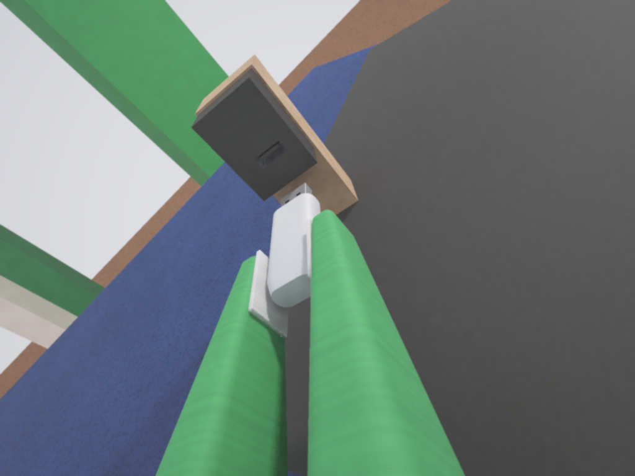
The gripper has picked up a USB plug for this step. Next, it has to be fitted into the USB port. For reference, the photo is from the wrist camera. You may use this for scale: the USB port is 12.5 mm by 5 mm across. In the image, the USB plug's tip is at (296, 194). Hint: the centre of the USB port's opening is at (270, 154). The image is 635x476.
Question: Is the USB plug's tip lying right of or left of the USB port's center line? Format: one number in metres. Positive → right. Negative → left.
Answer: 0.010
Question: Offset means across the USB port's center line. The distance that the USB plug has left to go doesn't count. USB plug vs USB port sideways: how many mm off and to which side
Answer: 10 mm, right
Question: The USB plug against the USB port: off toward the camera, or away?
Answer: away
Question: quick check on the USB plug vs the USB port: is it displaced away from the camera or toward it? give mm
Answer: away from the camera, 13 mm
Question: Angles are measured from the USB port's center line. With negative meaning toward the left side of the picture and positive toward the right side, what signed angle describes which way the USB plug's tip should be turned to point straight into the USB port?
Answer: -3°
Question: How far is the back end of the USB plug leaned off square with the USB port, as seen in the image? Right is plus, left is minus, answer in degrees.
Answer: -3°
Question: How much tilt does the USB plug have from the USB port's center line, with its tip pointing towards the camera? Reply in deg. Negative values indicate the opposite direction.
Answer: 0
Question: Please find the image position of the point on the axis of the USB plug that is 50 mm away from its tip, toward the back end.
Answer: (296, 283)
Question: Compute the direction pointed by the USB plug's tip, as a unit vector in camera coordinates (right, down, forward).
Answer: [-0.05, -0.60, 0.80]
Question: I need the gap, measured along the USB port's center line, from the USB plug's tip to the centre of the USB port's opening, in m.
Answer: 0.010 m
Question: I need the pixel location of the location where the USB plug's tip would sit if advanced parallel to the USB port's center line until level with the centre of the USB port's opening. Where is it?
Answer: (295, 183)
